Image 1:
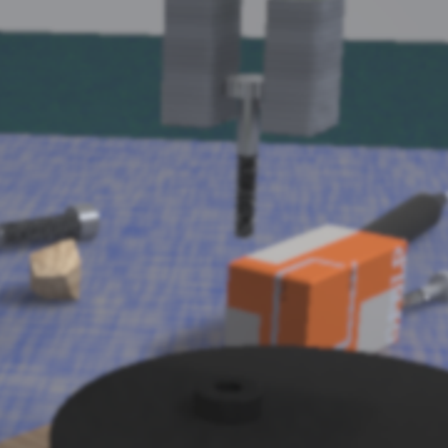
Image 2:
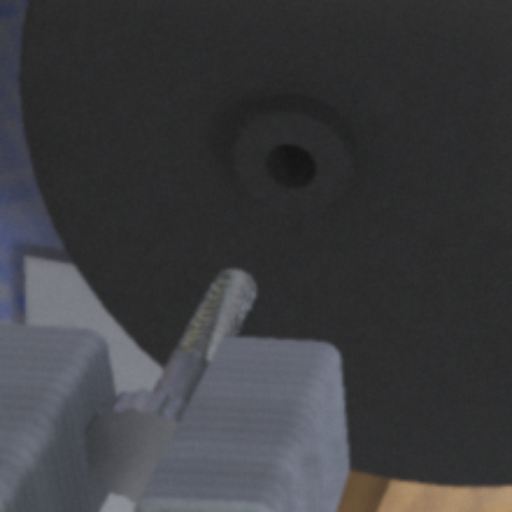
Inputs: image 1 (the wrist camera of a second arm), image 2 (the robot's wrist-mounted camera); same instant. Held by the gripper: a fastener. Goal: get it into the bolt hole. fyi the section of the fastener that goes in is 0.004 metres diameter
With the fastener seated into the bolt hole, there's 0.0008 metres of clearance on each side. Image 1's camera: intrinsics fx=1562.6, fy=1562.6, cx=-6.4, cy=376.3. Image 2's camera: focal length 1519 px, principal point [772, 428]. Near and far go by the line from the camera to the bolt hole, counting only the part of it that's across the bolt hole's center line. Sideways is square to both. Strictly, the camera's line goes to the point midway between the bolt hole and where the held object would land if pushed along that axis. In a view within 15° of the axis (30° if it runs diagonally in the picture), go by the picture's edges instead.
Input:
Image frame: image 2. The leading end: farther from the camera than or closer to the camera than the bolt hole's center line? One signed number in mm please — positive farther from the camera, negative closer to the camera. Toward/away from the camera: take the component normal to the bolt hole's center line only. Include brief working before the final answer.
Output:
Image 2: leading end at [236, 286], bolt hole at [291, 166]
Image 1: leading end at [243, 236], bolt hole at [228, 387]
Let g be the gap along the axis, d the offset away from image 2's camera, and s the offset to the right in image 2
s ≈ -0.3 mm
In image 2 it looks 12.5 mm out along the axis: 0.5 g + 0.87 d = 12.5
In image 1 it looks 27.5 mm out along the axis: 0.93 g - 0.26 d - 0.26 s = 27.5
Solving: g = 28.9 mm, d = -2.2 mm
So: -2.2
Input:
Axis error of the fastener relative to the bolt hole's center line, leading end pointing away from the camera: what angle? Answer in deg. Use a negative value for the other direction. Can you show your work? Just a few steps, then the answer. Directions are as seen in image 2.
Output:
Leading end at [236, 286]
20 mm back along its center line: [174, 400]
If it were straight, that would be at [183, 409]
The difference has a component of 5.4 px closer to the camera
At about 9.22 px/mm, that's 5.4 / 9.22 = 0.6 mm
Its back end leans asin(0.6 / 20) = 2° that way, so its leading end points farther from the camera
So: 2
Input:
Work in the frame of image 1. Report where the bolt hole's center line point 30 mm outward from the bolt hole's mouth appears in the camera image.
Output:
[236, 232]
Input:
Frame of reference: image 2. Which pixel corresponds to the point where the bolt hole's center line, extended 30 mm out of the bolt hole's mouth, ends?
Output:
[229, 311]
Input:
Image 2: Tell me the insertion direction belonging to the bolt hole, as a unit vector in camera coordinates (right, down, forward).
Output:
[-0.06, -0.60, 0.80]
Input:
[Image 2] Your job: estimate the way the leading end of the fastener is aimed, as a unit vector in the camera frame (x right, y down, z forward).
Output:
[-0.03, -0.56, 0.83]
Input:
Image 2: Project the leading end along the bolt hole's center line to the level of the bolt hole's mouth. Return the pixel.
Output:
[295, 149]
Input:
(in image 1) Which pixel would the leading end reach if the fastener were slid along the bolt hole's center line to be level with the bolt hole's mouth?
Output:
[235, 383]
